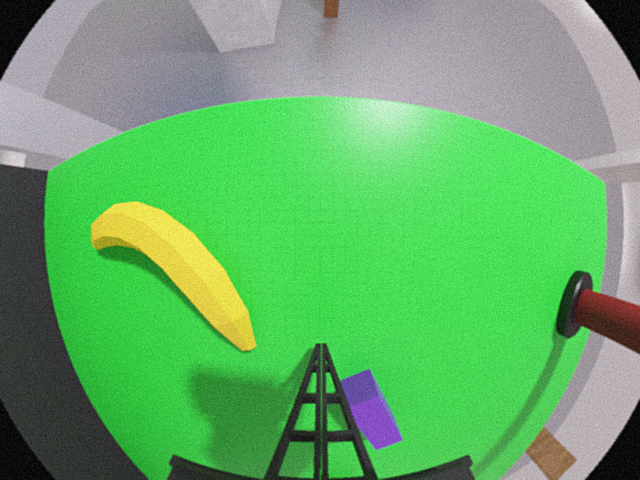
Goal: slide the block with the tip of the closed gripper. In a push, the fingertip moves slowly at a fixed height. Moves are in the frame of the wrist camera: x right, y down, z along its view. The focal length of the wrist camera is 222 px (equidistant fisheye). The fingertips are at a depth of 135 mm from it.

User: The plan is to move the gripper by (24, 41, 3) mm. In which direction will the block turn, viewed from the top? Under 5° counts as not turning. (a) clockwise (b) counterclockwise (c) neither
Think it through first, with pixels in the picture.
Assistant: The push goes from (321, 345) to (353, 389).
In the picture, it goes mostly down.
The center of mass is at (373, 412).
The push's line passes through the center of mass.
Pushing down, through the center of mass, slides it with almost no turn.
Answer: c

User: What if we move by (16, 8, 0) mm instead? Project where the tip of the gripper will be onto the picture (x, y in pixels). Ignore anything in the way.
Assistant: (344, 355)
